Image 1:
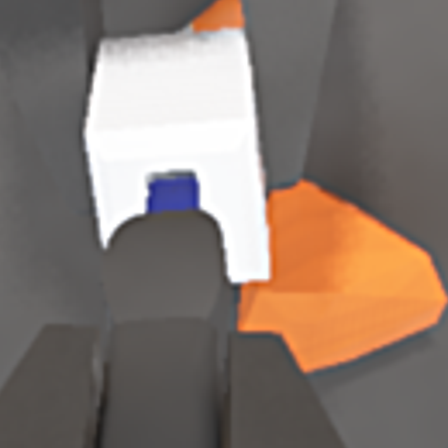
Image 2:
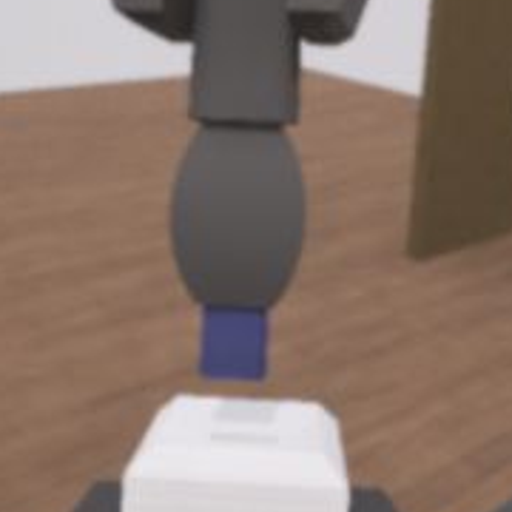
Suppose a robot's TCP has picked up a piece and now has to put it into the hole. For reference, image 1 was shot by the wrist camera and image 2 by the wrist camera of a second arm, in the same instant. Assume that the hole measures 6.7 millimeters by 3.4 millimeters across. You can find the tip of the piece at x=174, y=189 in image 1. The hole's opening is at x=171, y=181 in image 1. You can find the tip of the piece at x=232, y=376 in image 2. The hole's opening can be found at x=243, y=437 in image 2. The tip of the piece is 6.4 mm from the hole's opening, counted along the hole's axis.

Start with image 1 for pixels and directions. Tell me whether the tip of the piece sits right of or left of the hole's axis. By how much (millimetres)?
0 mm
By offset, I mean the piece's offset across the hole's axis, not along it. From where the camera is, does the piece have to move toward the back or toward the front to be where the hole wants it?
back
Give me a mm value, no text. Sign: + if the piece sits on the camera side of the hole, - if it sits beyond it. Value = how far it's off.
4
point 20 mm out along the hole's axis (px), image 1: x=164, y=310
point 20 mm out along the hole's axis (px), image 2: x=251, y=226
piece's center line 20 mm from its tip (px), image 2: x=242, y=161
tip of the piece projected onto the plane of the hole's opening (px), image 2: x=230, y=449
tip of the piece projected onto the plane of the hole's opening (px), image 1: x=176, y=152
